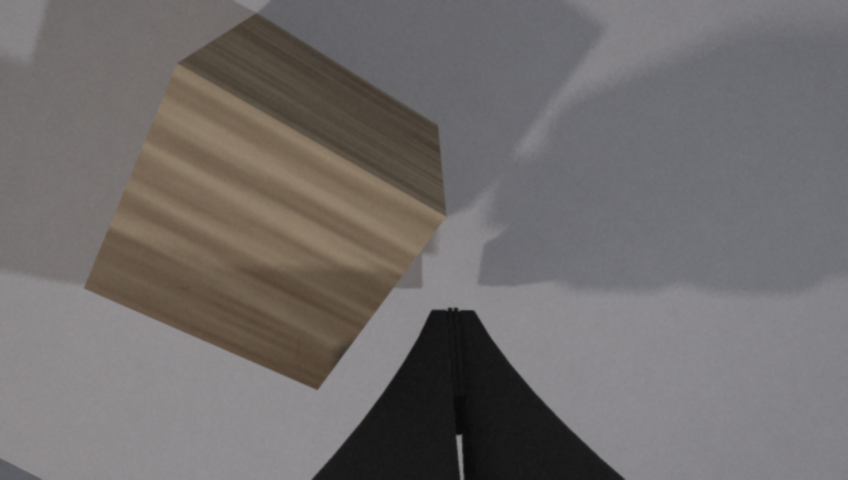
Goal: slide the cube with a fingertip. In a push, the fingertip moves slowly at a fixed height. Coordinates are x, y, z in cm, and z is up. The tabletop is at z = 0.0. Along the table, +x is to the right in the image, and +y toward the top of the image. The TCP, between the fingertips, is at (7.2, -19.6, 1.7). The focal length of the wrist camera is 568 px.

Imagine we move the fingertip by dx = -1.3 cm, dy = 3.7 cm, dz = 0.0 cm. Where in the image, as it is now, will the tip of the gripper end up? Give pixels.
(393, 185)

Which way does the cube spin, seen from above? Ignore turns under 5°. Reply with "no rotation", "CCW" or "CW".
CCW

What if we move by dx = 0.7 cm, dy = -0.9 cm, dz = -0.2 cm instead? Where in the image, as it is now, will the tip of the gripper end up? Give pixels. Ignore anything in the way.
(478, 350)

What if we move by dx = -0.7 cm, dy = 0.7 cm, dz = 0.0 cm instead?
(423, 301)
